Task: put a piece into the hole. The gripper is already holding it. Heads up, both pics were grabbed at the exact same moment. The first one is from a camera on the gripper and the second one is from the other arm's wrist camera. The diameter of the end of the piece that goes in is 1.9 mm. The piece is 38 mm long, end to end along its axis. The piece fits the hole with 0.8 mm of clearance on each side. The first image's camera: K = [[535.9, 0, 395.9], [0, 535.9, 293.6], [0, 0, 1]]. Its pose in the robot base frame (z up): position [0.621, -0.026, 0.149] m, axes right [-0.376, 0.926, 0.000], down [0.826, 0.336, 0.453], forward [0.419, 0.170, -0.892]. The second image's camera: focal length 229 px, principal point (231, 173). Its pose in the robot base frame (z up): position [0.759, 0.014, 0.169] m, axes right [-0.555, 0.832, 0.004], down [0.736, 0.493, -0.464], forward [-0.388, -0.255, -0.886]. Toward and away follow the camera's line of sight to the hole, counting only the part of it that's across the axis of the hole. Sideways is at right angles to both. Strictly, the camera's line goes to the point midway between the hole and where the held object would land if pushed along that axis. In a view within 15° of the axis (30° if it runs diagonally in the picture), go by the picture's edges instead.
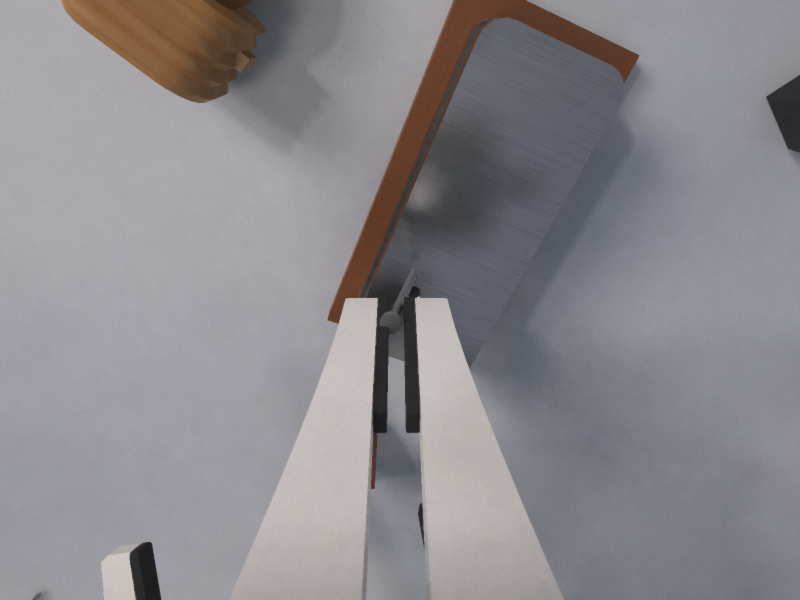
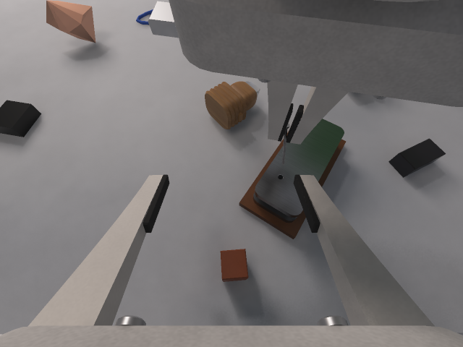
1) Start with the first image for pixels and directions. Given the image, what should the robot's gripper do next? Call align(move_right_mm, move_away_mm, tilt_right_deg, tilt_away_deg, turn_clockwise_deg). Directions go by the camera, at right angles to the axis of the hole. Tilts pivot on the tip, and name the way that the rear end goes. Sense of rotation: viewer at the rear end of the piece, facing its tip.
align(-1.2, 8.2, 9, 9, 0)
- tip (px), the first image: (416, 268)
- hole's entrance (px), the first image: (413, 293)
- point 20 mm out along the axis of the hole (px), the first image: (416, 332)
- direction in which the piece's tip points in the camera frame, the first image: [0.16, -0.32, 0.93]
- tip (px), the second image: (283, 165)
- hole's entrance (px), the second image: (280, 176)
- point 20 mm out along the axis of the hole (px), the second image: (286, 162)
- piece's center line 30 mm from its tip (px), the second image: (285, 134)
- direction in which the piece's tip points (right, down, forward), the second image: [0.13, 0.60, 0.79]
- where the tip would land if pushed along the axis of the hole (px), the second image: (282, 167)
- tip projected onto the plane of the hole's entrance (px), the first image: (416, 264)
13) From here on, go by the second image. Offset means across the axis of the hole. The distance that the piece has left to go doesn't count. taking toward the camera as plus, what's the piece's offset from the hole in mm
-8 mm
